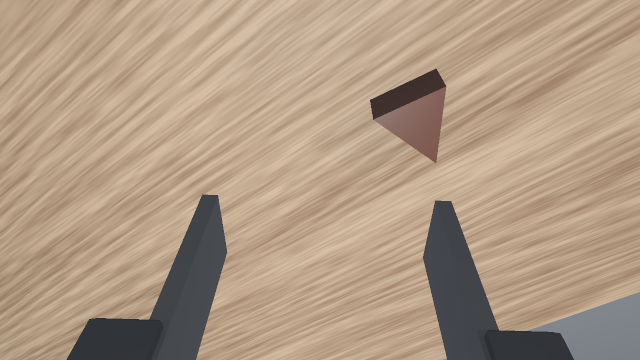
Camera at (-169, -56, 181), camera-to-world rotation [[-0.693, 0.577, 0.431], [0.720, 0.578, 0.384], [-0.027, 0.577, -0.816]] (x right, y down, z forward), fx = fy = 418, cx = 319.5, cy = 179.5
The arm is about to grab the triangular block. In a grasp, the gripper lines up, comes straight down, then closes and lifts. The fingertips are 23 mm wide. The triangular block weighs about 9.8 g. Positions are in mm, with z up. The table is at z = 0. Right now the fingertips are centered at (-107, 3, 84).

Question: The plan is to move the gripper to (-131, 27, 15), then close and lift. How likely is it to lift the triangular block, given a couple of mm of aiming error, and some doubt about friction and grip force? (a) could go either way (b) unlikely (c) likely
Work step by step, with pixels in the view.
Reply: Open fingertips: (334, 120) and (478, 123)
Their height above the table: 15 mm
Way in: clear.
The fingers overlap it by 5 mm from their tips.
Width at the pads: 29 mm
Once gripped, the pads press on it head-on.
Weight: about 9.8 g
Center of mass: (414, 114), 2 mm horizontally from the middle of where it's gripped
The pads can hold that.
Answer: c
